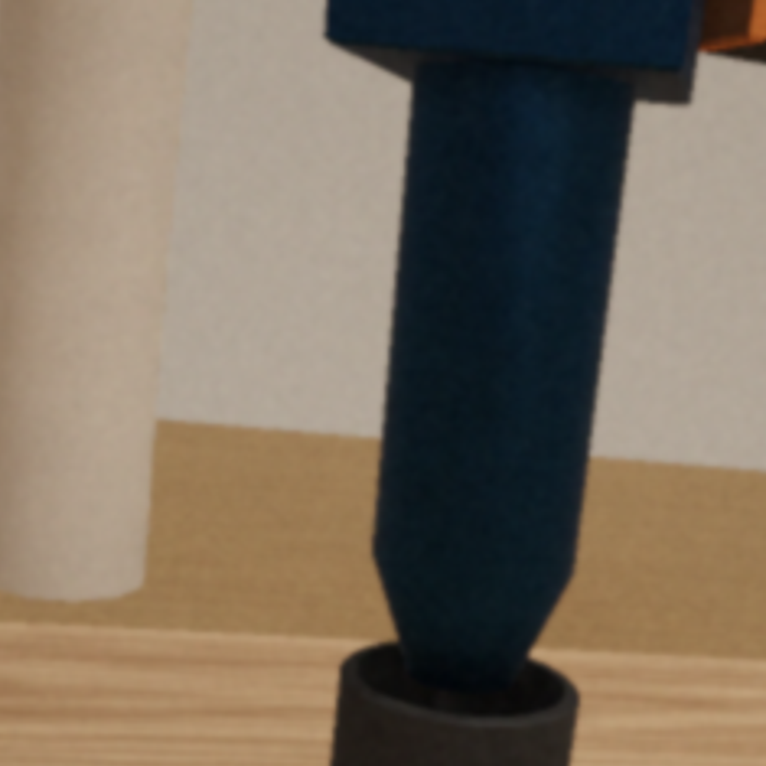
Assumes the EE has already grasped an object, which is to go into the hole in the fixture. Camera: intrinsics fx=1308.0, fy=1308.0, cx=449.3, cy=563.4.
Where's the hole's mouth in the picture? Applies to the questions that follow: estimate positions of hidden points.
(460, 677)

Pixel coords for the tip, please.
(460, 674)

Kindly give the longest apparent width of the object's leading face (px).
108 px

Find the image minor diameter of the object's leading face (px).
37 px

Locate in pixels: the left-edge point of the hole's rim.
(355, 663)

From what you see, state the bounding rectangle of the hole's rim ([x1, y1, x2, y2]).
[355, 642, 565, 717]

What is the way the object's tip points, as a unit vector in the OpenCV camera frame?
[-0.10, 0.96, 0.26]

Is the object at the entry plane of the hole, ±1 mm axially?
yes

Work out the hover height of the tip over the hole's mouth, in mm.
0 mm

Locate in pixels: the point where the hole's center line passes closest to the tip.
(460, 674)

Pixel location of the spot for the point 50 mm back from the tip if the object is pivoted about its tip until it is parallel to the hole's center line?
(517, 228)

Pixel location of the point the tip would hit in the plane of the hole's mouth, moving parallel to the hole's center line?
(460, 676)
